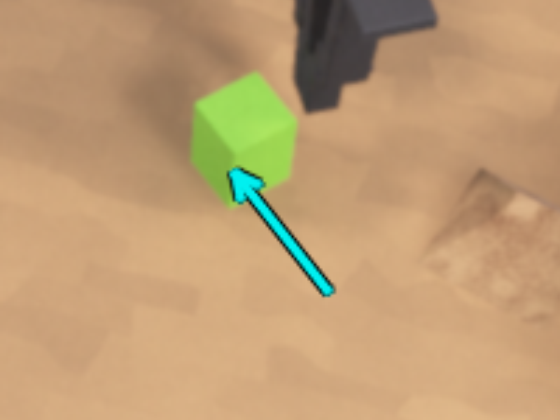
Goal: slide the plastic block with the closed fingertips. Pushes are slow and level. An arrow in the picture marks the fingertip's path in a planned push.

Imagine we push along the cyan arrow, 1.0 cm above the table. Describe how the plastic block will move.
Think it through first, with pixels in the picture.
The push goes from (327, 290) to (235, 173).
In the picture, it goes mostly up.
The center of mass is at (242, 141). Projected to the push's height, it's at (241, 153).
The push's line passes left of the center of mass.
Pushing up, left of the center of mass, turns it clockwise.
Answer: It slides, and turns clockwise by about 25° (seen from above).
